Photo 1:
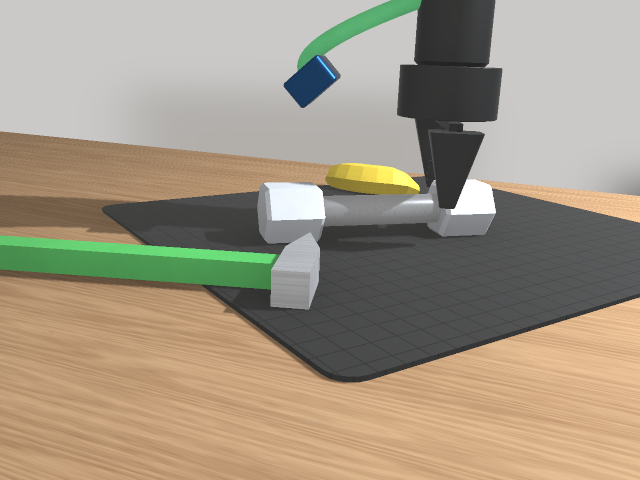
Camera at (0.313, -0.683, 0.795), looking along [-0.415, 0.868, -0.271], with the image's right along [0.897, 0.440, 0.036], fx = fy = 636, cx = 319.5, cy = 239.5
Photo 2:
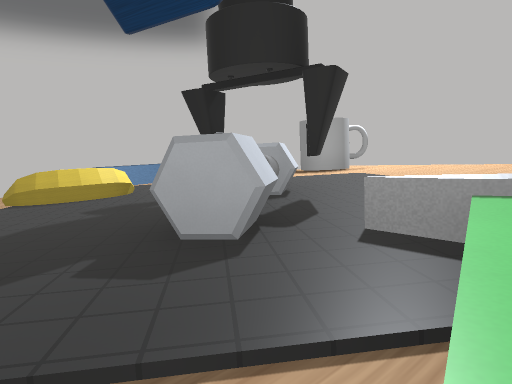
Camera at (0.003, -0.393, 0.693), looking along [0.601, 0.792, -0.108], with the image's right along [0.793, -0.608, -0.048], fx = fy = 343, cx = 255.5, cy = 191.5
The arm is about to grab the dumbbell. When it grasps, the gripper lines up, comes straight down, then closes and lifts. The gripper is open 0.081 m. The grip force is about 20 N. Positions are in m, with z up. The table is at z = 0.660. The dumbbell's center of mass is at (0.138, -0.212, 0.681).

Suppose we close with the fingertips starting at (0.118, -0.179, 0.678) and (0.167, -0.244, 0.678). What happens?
It's held firmly, and lifts cleanly.
